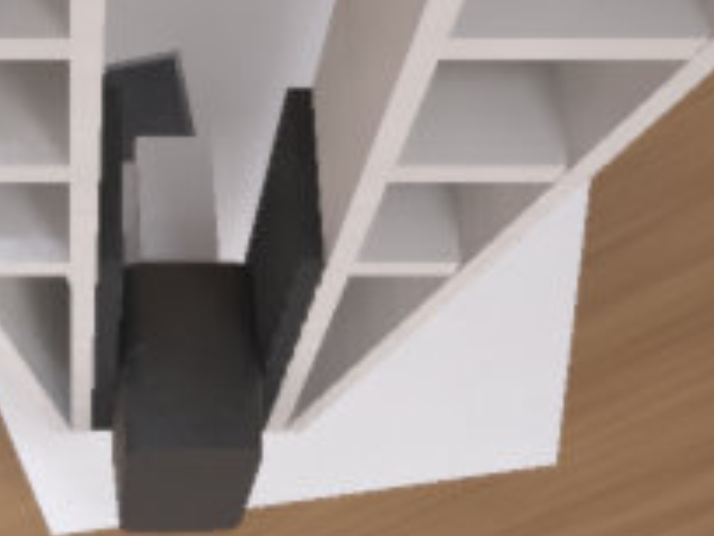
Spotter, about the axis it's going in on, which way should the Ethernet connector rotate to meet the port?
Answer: Counterclockwise
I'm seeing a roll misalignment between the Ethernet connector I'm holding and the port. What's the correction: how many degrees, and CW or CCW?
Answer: 13° CCW
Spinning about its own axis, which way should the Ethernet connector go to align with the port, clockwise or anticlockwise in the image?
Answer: It should go anticlockwise.
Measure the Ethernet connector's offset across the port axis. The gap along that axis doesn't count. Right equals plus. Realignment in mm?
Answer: -2 mm
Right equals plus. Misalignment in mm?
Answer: 2 mm
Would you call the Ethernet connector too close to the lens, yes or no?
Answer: No
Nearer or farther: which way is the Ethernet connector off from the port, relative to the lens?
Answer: Farther
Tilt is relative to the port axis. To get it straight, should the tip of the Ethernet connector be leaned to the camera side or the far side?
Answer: Lean it 14° to the far side.
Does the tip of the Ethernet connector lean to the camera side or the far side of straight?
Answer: It leans to the camera side, by 14°.
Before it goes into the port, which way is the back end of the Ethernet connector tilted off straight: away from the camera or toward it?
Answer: The back end is tilted 14° away from the camera.
